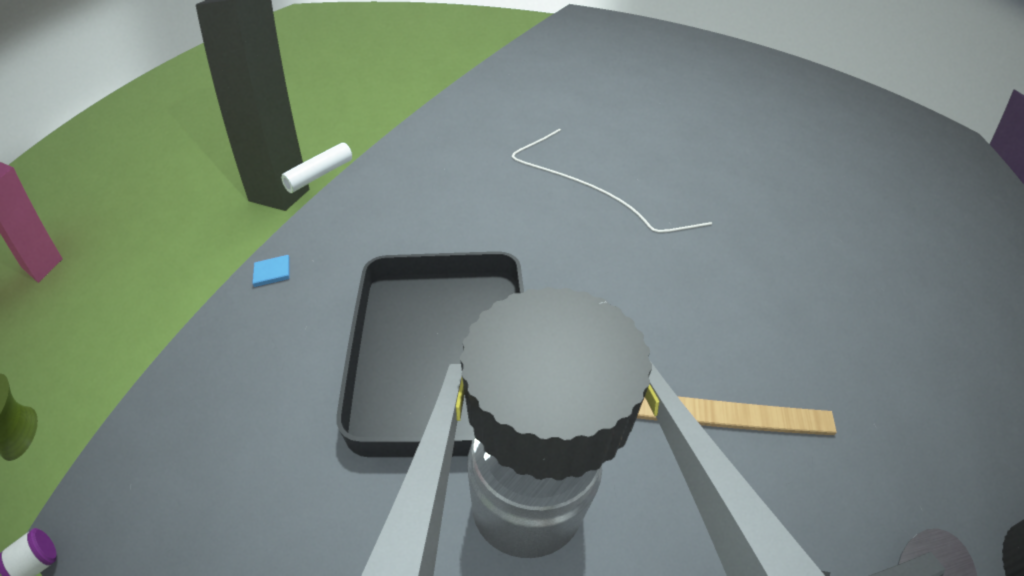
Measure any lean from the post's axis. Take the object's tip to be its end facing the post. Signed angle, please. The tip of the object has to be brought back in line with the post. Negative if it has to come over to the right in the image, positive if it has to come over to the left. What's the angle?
2.1°
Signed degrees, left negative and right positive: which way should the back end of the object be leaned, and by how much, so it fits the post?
+2.1°
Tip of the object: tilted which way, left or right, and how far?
2.1° to the right
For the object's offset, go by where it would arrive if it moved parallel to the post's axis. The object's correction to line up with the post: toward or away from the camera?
Toward
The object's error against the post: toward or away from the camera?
Away
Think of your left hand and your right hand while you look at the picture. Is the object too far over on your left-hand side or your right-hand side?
It's too far over on the right-hand side.
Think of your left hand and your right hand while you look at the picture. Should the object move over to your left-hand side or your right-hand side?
It should move over to the left-hand side.
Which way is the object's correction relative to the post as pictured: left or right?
Left
